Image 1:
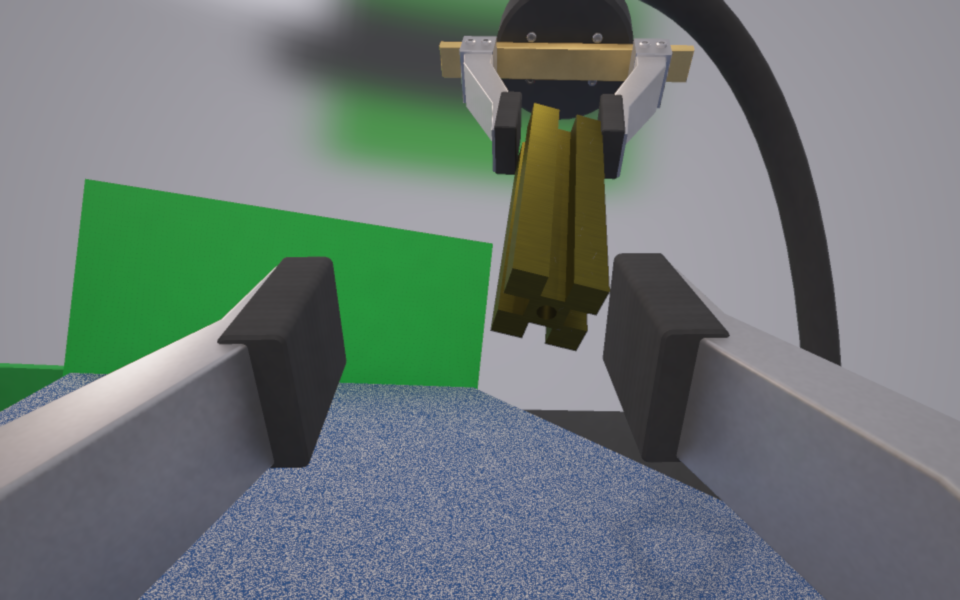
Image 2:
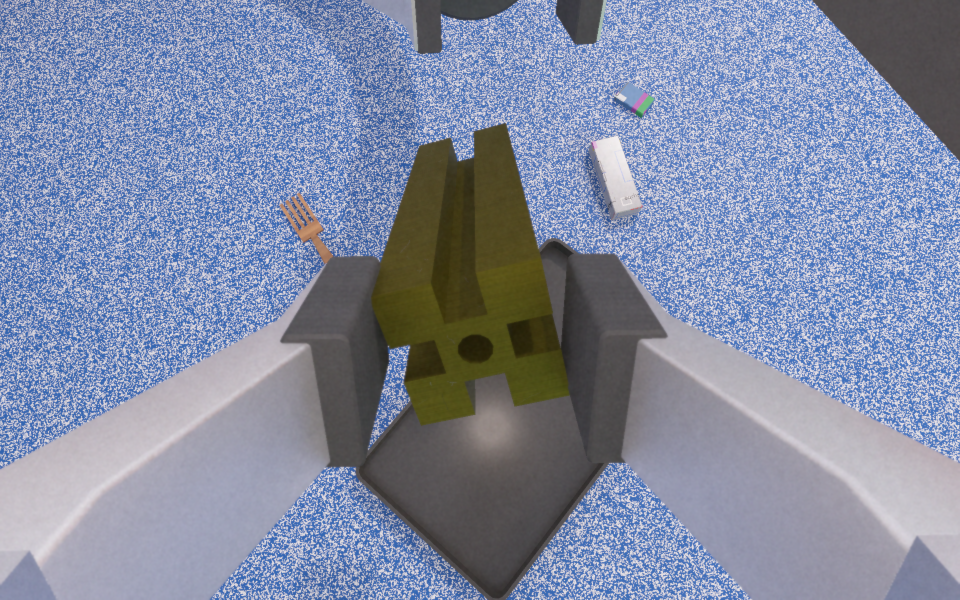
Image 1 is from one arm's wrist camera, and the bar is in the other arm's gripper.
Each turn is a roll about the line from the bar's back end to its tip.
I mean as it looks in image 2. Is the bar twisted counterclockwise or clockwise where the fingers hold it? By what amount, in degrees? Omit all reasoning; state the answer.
Counterclockwise, 14.0°

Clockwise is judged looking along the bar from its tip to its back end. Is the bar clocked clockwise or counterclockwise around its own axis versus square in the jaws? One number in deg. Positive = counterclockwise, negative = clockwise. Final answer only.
-14.0

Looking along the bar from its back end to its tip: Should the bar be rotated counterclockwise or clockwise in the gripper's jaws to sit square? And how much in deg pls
Clockwise, 14.0°

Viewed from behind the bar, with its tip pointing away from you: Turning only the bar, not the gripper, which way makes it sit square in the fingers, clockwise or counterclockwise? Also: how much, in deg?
Clockwise, 14.0°
